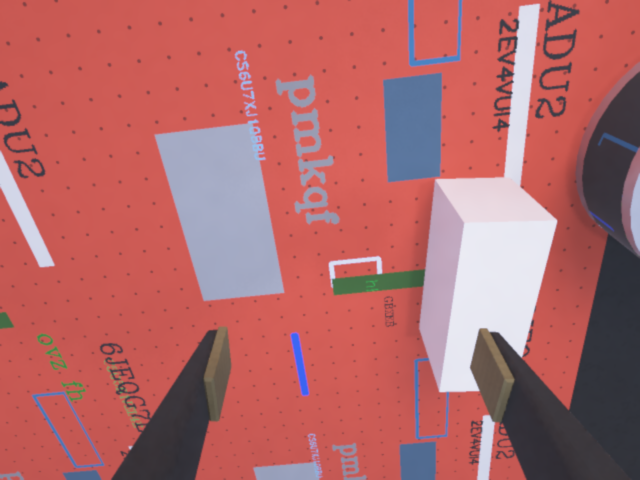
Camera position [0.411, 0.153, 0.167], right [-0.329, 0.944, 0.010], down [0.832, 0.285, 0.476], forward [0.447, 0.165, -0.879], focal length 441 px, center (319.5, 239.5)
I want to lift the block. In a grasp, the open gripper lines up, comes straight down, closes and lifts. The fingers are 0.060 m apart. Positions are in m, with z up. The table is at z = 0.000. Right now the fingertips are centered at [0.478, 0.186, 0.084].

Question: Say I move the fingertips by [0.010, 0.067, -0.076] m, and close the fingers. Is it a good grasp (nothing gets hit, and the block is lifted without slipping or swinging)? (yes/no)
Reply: yes

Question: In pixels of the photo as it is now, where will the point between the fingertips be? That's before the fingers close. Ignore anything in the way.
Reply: [475, 279]
